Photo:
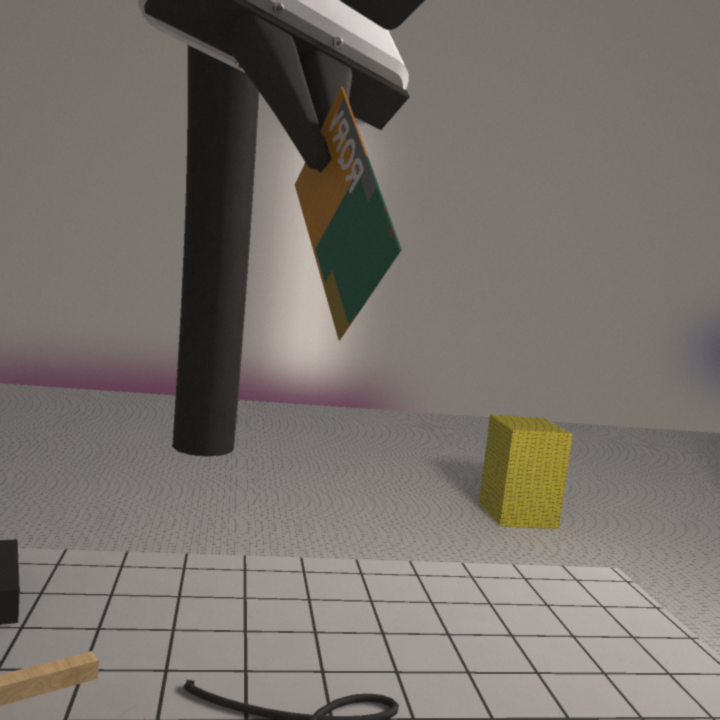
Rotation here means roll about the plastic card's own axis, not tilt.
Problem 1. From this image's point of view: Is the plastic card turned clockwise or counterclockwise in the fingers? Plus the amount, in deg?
14° counterclockwise

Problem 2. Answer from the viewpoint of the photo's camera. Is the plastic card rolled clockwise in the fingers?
no

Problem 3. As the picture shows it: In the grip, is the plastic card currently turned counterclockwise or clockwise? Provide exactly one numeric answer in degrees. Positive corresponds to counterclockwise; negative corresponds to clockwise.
14
